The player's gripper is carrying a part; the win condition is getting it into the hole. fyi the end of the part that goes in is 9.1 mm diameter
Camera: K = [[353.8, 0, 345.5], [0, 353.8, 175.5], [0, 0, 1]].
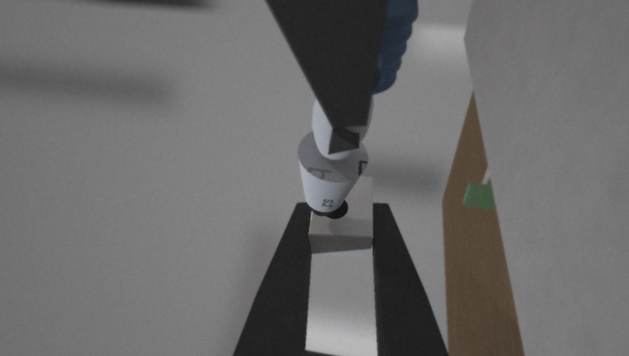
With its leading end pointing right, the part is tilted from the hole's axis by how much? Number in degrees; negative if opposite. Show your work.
Leading end at [321, 207]
30 mm back along its center line: [334, 148]
If it were straight, that would be at [315, 149]
The difference has a component of 18.9 px right
At about 3.73 px/mm, that's 18.9 / 3.73 = 5.1 mm
Its tail end leans asin(5.1 / 30) = 10° that way, so its leading end points left
Answer: -10
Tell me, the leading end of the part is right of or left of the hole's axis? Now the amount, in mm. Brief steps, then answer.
Leading end at [321, 207], hole at [335, 207]
Gap along the axis ≈ 6.0 mm
Pushed straight in, it lands at [322, 216]
Its miss has a component of 13.3 px left
Scale that way ≈ 2.84 px/mm
Offset = 13.3 / 2.84 = 4.7 mm
Answer: Left, 4.7 mm
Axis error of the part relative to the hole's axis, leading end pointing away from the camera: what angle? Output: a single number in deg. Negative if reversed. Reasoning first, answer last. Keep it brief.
Leading end at [321, 207]
30 mm back along its center line: [334, 148]
If it were straight, that would be at [315, 149]
The difference has a component of 0.4 px farther from the camera
At about 2.82 px/mm, that's 0.4 / 2.82 = 0.1 mm
Its tail end leans asin(0.1 / 30) = 0° that way
Answer: 0
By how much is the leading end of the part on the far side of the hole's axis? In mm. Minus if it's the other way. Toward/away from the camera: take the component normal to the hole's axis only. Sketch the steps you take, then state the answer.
Leading end at [321, 207], hole at [335, 207]
Gap along the axis ≈ 6.0 mm
Pushed straight in, it lands at [322, 216]
Its miss has a component of 8.3 px closer to the camera
Scale that way ≈ 2.45 px/mm
Offset = 8.3 / 2.45 = 3.4 mm
Answer: -3.4
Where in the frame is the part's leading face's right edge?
[331, 208]
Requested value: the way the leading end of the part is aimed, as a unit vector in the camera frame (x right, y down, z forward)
[-0.17, 0.60, 0.78]
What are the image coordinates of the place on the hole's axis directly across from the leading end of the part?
[334, 198]
